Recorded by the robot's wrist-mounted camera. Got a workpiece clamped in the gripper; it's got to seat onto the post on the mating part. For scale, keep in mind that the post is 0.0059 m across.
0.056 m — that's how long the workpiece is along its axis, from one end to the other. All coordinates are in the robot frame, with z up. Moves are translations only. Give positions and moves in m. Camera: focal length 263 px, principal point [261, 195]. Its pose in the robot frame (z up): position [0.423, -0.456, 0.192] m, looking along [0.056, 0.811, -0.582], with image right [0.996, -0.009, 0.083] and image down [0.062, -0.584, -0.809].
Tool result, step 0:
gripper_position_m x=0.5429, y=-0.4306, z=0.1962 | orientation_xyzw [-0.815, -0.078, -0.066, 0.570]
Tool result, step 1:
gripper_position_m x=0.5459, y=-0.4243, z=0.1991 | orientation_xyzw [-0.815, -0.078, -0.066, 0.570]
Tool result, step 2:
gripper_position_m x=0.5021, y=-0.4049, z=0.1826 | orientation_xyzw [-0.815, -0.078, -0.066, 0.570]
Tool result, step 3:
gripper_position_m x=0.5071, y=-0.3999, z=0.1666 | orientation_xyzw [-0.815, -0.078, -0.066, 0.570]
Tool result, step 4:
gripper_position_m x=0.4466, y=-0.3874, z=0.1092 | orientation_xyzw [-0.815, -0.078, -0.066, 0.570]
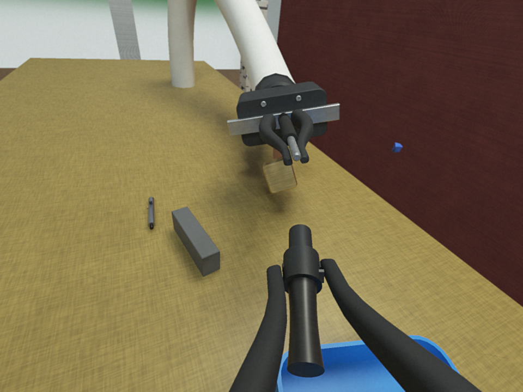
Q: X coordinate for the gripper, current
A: 0.4466 m
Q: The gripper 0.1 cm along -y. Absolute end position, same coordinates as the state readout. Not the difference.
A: x=0.4466, y=-0.3884, z=0.1092
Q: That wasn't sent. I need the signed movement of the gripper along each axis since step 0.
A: x=-0.0963, y=0.0432, z=-0.0870
